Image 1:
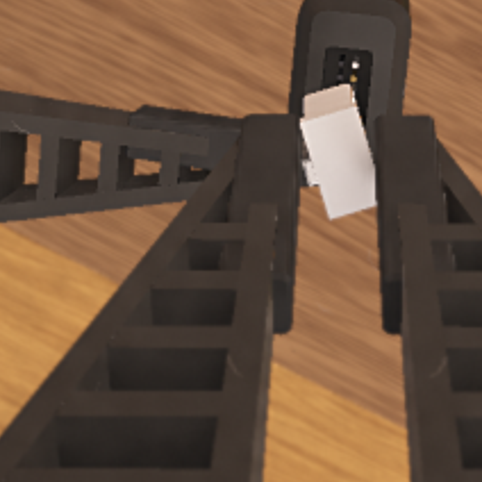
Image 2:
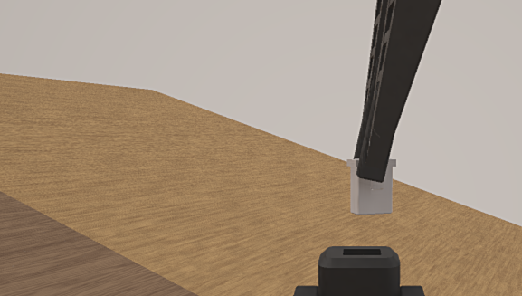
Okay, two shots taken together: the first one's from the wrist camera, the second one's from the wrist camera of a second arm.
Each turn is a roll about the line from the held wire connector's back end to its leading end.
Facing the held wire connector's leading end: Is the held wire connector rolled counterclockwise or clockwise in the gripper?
clockwise

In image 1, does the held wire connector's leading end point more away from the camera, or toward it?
away

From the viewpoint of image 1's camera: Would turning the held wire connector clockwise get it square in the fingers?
yes

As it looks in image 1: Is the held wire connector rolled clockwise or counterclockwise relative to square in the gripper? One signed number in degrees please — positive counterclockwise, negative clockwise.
16.9
